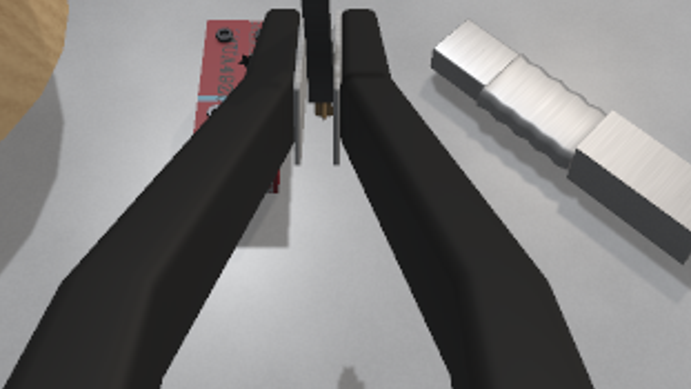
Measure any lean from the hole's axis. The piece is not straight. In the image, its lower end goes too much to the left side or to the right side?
right

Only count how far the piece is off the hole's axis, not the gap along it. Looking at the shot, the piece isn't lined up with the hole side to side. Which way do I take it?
Left

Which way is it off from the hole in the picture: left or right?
Right

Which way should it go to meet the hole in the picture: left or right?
Left

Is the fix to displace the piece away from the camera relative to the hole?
Yes

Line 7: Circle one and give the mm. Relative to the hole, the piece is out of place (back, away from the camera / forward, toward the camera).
Forward, toward the camera, 36.3 mm
